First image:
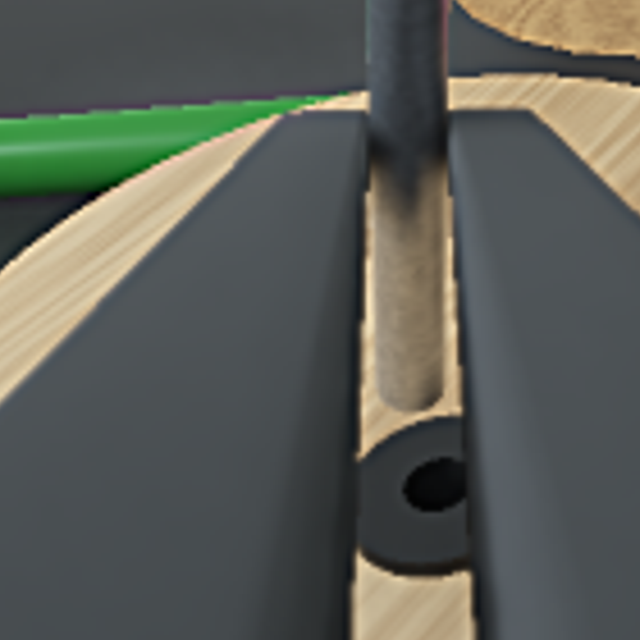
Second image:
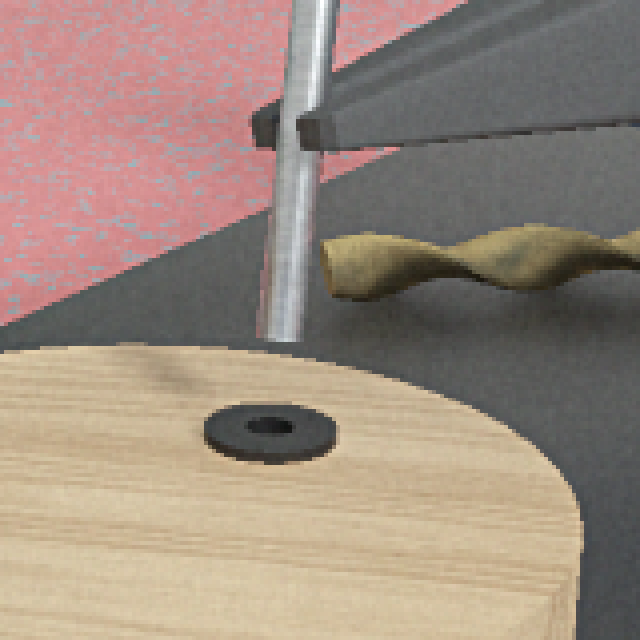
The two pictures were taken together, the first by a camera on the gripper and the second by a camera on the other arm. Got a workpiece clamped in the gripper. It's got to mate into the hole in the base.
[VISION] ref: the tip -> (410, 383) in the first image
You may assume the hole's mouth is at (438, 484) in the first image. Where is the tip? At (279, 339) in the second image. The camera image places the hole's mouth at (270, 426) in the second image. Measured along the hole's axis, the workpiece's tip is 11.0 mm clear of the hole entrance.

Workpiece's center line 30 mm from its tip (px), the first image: (408, 95)
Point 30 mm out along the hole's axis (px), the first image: (359, 172)
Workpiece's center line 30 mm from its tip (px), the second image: (306, 88)
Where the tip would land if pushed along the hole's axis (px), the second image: (277, 425)
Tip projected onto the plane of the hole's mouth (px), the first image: (438, 492)

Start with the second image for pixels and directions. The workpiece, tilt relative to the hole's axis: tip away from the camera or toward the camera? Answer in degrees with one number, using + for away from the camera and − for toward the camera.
-16

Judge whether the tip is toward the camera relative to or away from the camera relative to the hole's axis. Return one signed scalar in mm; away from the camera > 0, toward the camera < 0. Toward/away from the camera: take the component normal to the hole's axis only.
0.5

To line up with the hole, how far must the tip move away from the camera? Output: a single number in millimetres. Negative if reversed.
-0.5
